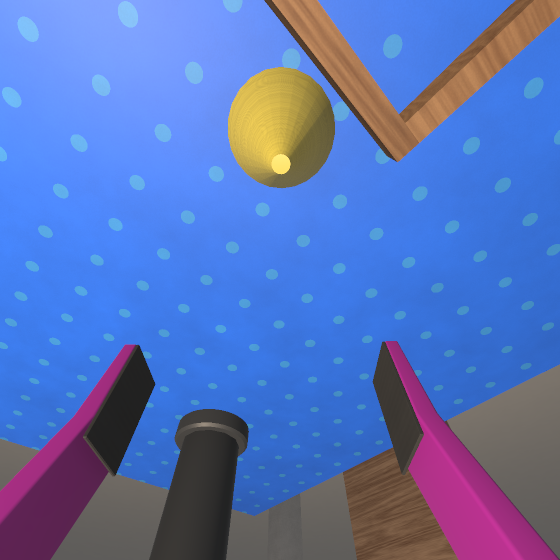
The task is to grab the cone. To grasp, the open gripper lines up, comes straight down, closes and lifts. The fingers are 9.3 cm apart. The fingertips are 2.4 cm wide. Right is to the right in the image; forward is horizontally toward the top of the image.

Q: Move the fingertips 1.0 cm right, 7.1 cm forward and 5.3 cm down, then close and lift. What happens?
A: It's held firmly, and lifts cleanly.

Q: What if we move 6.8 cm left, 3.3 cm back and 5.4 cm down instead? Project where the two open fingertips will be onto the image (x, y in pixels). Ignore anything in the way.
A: [88, 332] and [234, 330]
